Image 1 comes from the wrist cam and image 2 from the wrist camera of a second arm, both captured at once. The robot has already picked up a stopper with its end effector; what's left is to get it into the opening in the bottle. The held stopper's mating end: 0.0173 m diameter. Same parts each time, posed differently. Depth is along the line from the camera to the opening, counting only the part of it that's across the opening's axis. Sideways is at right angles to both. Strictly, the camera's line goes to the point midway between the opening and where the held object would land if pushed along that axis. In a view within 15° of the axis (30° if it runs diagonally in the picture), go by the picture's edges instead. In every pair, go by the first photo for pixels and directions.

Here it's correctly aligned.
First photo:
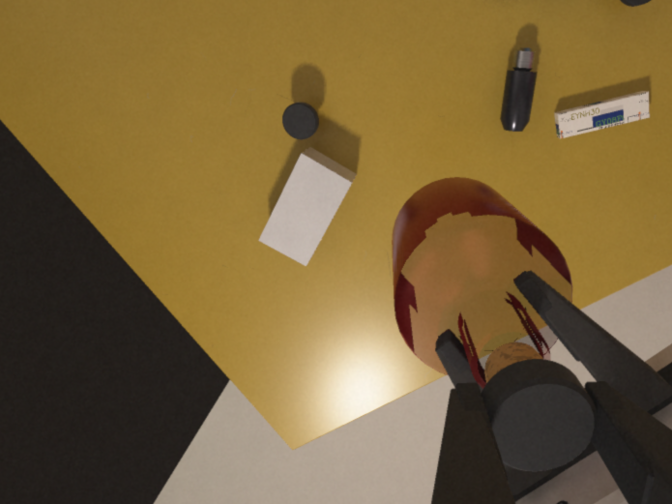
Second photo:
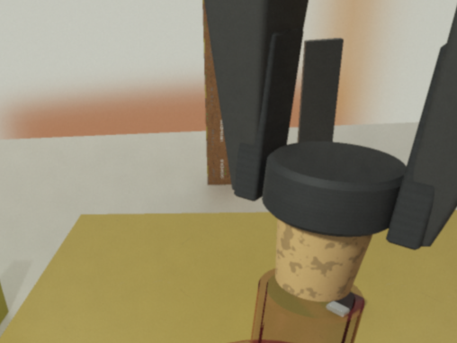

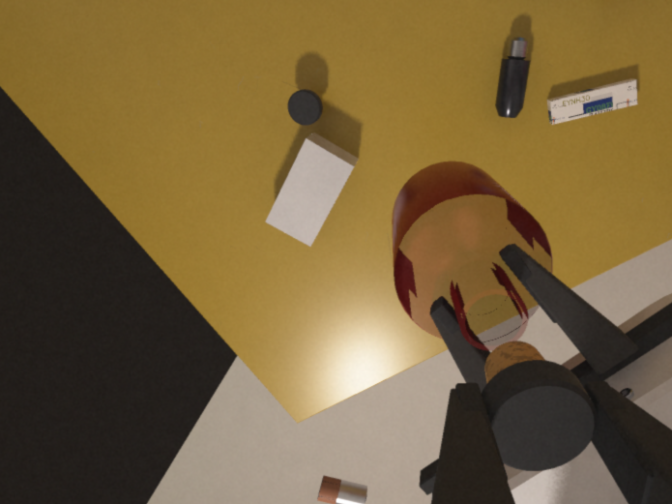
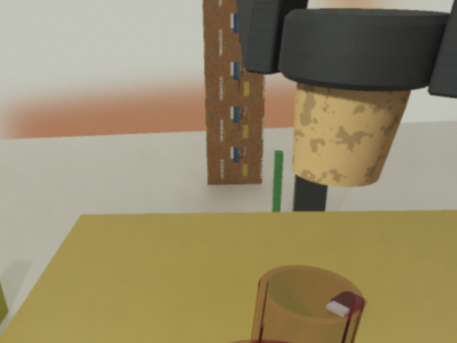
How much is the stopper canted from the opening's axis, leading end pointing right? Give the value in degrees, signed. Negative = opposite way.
0
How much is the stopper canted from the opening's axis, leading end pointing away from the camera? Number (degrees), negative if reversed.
0
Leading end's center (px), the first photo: (513, 366)
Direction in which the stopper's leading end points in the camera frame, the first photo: [-0.02, -0.39, 0.92]
